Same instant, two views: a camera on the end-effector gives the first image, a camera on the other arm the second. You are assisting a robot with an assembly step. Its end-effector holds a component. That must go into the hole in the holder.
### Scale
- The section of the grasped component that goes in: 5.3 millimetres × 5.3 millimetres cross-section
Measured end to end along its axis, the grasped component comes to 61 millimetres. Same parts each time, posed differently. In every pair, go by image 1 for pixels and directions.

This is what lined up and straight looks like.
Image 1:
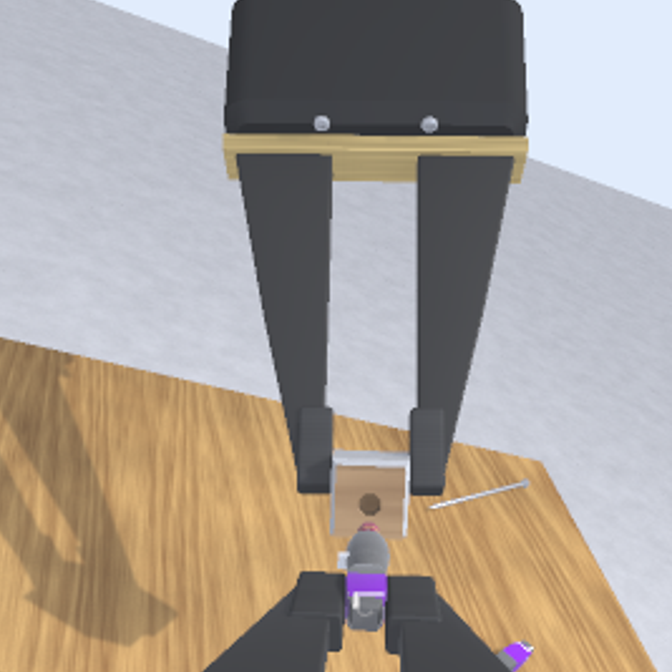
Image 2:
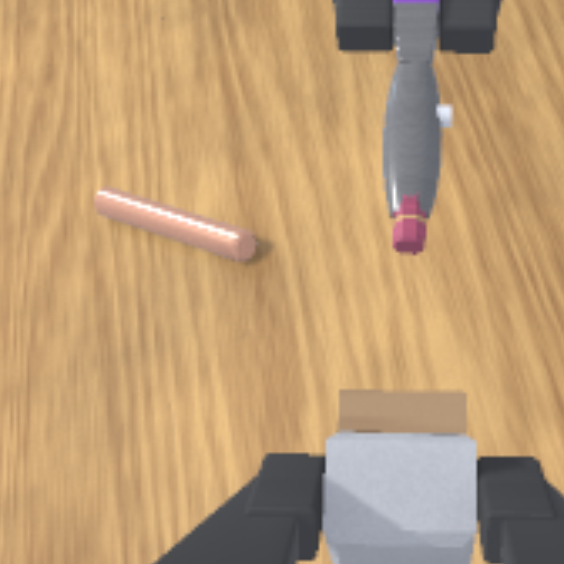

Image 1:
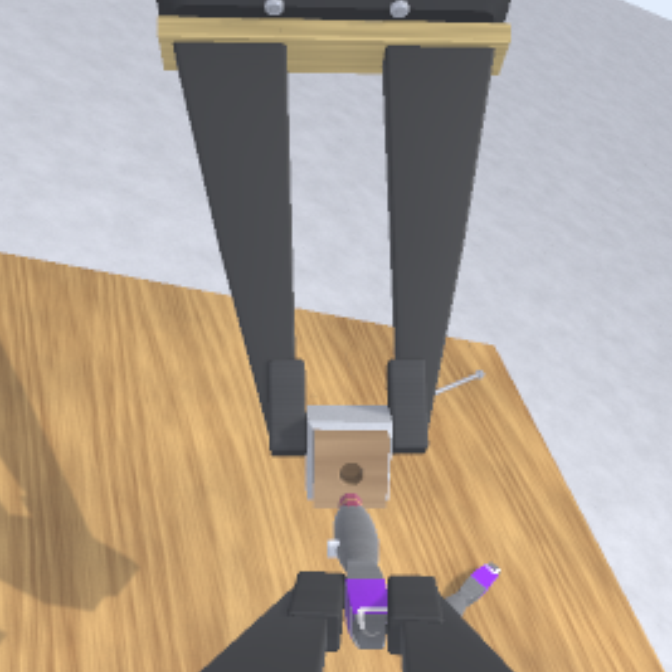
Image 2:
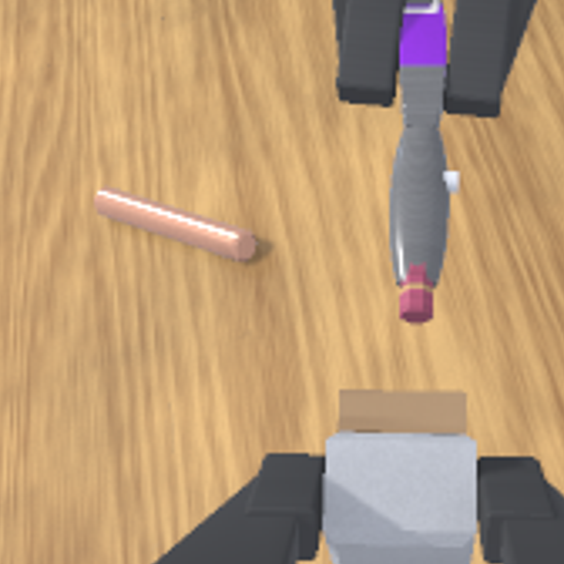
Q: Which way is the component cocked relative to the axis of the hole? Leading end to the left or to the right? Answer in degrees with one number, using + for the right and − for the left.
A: 0

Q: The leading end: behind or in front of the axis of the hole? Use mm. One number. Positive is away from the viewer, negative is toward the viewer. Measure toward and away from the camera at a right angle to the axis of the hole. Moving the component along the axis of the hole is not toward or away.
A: +0.1

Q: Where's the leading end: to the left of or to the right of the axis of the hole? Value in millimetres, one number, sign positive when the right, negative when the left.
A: -1.5

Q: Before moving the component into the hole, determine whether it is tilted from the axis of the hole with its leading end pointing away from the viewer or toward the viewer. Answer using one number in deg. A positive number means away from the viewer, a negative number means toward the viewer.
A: 0

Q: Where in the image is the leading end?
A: (349, 502)

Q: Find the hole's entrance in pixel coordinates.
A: (351, 474)

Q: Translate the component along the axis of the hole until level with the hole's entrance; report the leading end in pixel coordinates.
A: (345, 475)

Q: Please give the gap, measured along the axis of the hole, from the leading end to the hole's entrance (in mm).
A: 16.7 mm

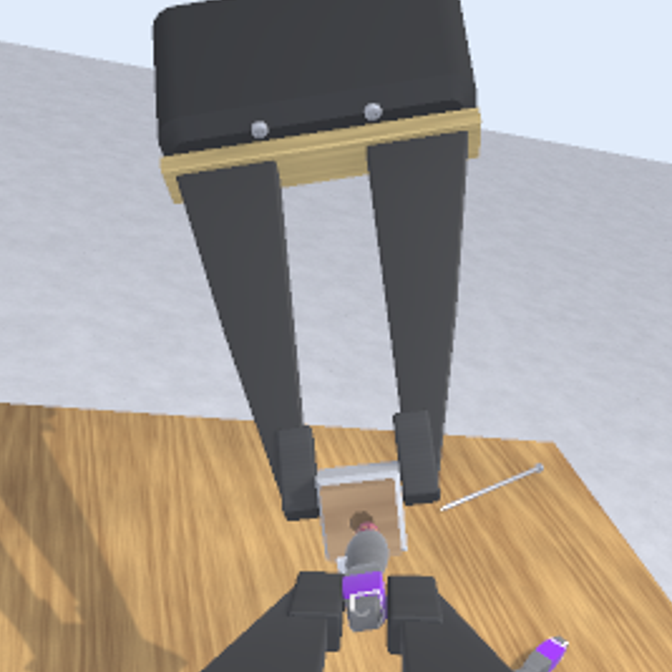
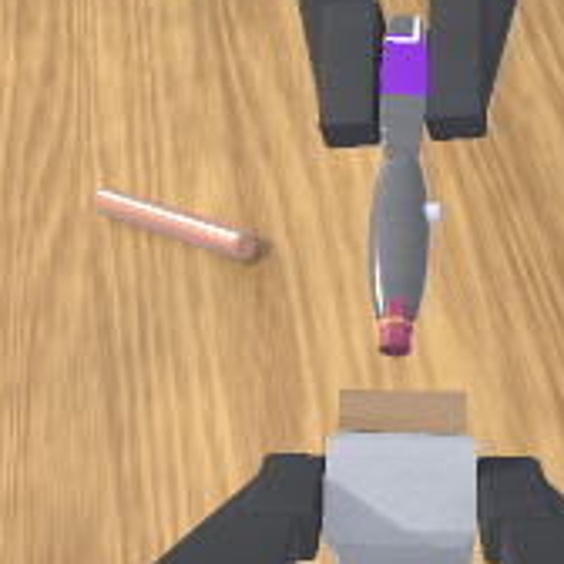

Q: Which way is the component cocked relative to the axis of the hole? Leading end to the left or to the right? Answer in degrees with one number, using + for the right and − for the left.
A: 0

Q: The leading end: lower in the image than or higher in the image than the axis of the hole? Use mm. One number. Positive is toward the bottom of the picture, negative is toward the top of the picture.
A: -0.5

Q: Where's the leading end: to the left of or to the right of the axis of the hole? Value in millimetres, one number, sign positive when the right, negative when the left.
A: +1.8

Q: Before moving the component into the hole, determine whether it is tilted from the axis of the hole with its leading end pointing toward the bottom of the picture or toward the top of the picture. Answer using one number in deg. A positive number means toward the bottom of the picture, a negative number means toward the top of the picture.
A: 0

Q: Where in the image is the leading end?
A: (367, 532)

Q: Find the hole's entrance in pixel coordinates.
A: (361, 523)

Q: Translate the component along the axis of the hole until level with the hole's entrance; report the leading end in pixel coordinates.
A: (368, 521)

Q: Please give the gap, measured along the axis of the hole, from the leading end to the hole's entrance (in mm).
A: 10.4 mm

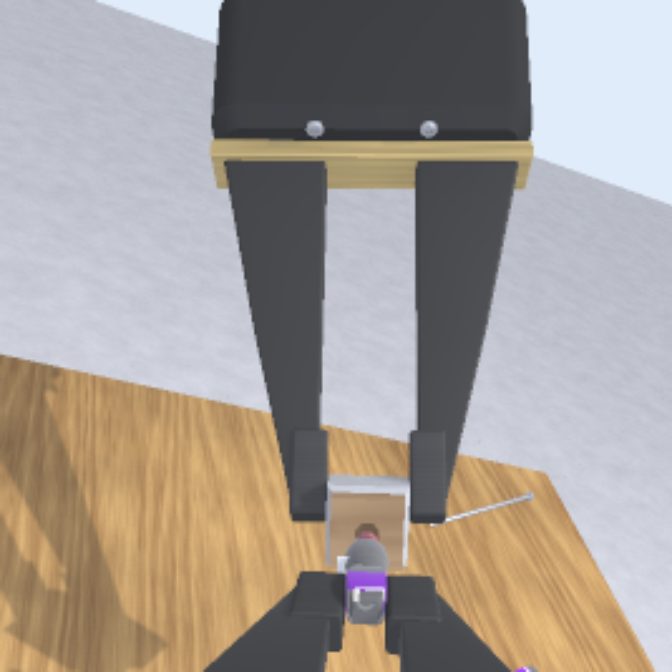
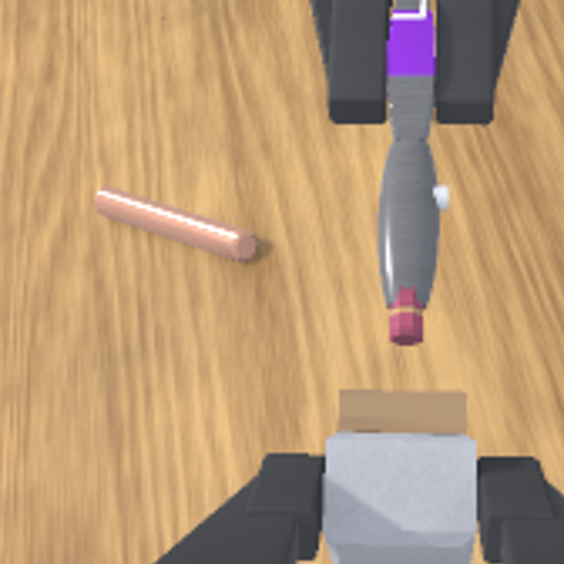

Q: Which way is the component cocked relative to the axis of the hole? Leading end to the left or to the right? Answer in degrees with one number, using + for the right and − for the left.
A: 0

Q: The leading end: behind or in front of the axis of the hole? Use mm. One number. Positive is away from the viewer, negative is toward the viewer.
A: -1.5

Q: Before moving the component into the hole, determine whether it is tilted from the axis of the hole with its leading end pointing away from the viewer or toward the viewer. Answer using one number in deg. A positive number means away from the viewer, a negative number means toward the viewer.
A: +4

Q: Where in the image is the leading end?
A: (366, 542)

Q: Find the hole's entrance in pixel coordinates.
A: (366, 535)

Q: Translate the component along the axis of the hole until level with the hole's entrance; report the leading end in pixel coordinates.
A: (367, 529)

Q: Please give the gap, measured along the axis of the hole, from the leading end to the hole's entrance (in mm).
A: 11.8 mm

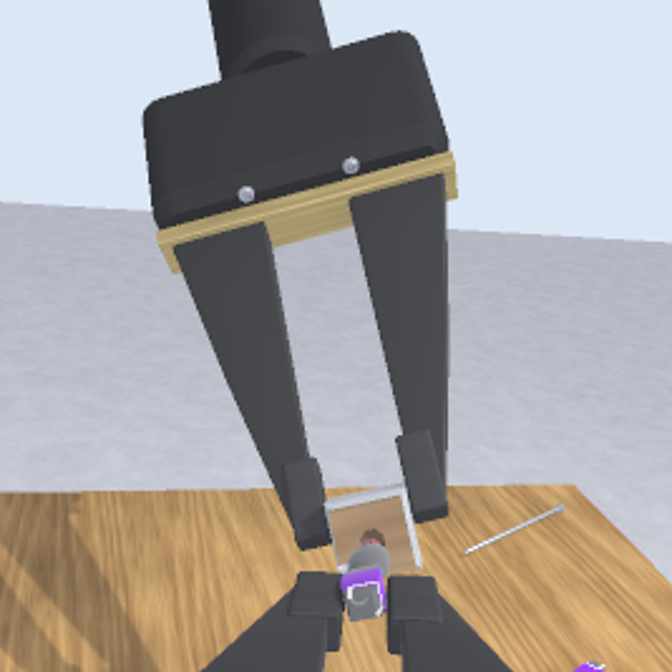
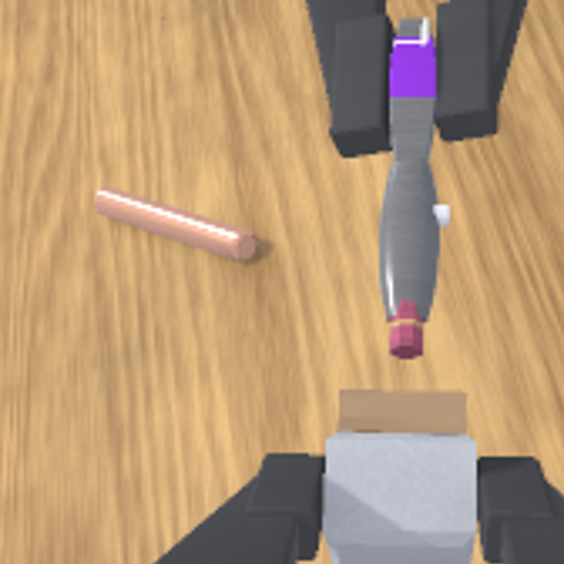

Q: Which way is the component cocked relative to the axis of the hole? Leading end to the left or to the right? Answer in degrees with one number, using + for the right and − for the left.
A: 0

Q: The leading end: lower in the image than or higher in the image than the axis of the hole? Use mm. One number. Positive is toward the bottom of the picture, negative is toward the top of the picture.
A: +0.1

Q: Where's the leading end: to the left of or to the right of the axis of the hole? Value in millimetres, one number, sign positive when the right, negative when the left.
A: 0.0

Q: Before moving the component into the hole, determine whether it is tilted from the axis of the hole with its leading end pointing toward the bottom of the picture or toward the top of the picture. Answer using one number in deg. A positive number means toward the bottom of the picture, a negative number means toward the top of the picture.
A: 0

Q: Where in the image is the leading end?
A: (370, 549)

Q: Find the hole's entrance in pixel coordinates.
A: (372, 541)

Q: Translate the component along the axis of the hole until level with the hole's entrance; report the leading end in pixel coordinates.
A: (372, 542)

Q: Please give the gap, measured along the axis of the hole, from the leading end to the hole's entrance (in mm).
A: 10.3 mm

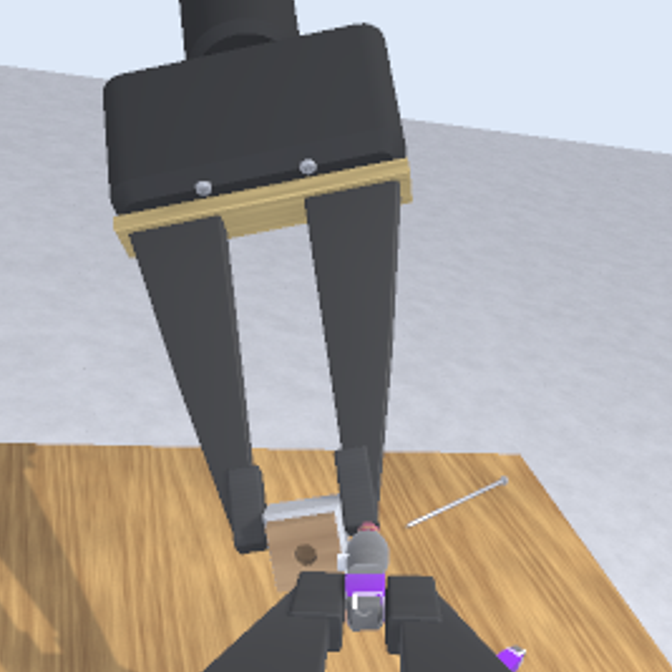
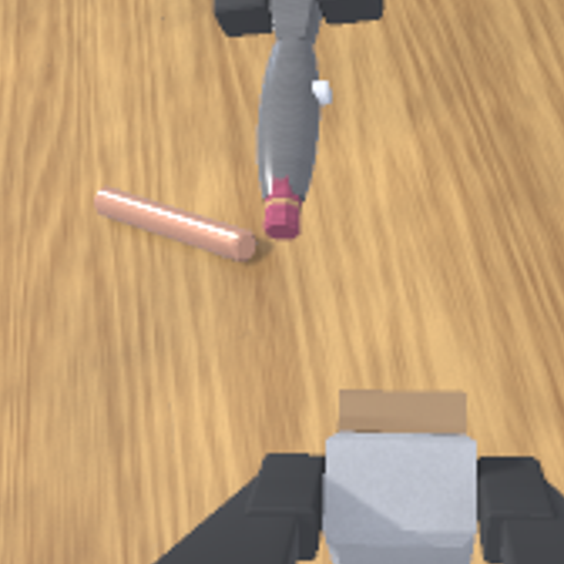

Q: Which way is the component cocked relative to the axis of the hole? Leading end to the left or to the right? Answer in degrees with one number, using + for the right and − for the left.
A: 0

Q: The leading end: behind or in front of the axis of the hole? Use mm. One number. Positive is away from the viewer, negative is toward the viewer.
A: -16.4

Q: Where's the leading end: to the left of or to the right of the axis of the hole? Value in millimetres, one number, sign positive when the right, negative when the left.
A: +15.3

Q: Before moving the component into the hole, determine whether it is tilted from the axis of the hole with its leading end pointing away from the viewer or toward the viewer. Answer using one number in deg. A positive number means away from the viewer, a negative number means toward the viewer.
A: 0

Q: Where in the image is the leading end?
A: (368, 532)

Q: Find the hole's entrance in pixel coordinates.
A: (305, 555)

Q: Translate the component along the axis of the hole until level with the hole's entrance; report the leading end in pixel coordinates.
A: (369, 508)

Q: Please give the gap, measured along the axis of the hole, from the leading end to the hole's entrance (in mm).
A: 25.5 mm
